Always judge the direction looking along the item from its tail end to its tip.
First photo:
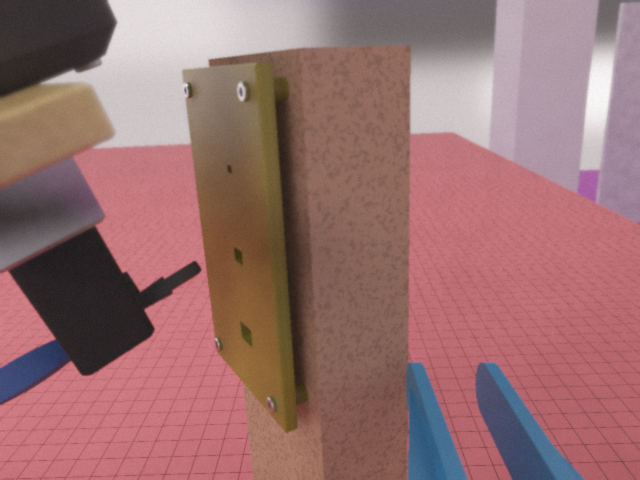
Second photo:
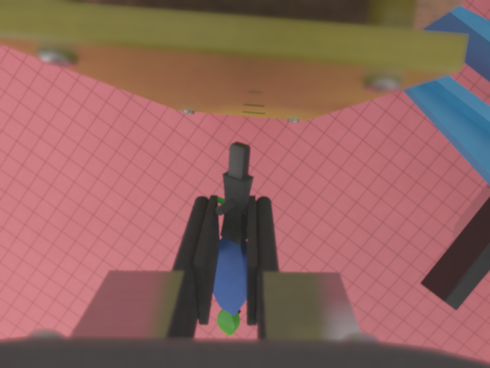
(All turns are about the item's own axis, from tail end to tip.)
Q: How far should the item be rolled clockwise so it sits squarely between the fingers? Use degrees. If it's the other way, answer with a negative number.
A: 32
